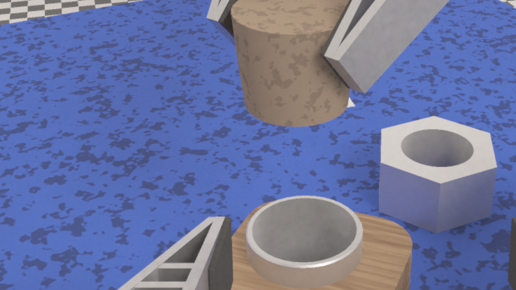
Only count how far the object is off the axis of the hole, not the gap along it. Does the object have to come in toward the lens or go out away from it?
out
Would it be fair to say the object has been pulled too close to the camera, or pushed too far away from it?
pulled
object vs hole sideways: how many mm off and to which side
1.3 mm, left
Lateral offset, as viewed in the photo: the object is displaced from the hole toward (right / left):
Left
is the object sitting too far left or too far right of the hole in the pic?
too far left
